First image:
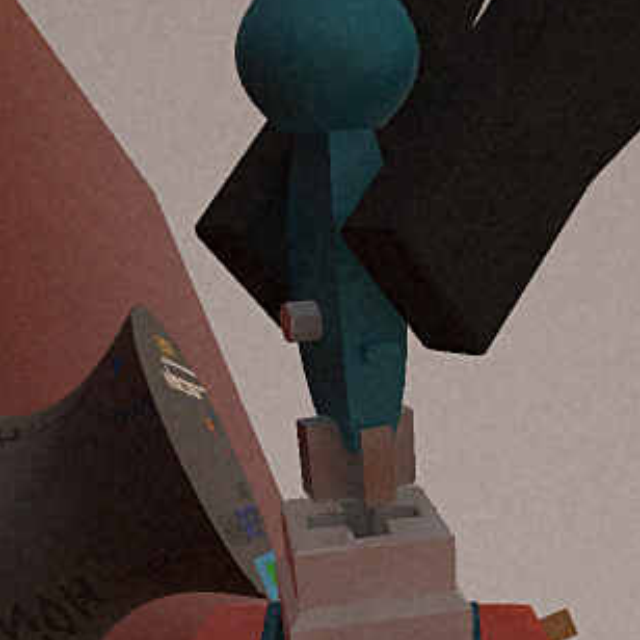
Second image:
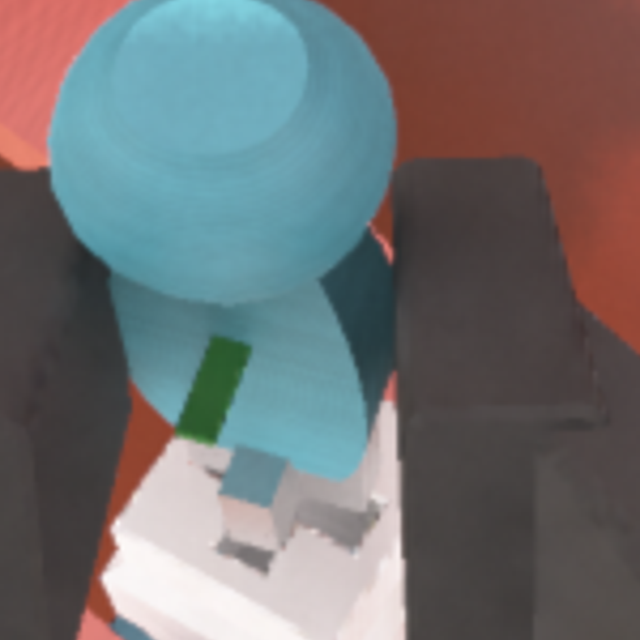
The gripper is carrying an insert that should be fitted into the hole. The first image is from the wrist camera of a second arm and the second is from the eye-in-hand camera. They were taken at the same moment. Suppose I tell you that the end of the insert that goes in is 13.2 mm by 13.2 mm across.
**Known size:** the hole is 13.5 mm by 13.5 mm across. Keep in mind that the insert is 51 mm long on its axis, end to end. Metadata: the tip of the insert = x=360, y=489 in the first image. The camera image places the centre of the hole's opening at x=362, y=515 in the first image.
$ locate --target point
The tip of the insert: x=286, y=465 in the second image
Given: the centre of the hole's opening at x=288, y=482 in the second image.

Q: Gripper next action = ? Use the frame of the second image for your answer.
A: Roll the insert 13° clockwise, as seen from its tail end. Then guide it straight in.
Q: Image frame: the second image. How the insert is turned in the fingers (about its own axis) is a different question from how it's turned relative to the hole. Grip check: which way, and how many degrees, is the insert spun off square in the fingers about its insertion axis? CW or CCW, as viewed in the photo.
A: CW 19°
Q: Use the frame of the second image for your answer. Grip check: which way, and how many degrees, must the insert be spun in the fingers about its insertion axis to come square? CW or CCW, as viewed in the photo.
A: CCW 19°
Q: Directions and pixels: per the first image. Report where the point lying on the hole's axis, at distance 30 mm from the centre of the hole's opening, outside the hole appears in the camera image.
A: x=342, y=251
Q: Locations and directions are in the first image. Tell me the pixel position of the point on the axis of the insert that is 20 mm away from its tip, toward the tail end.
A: x=347, y=316
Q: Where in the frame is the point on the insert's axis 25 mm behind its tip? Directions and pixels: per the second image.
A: x=255, y=307
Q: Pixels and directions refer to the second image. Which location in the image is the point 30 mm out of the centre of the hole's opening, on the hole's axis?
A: x=251, y=294
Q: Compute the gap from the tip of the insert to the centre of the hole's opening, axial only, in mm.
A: 3
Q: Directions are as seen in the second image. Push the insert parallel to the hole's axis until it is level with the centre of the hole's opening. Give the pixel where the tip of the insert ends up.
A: x=289, y=483
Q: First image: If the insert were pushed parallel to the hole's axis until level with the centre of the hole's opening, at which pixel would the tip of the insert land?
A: x=362, y=515
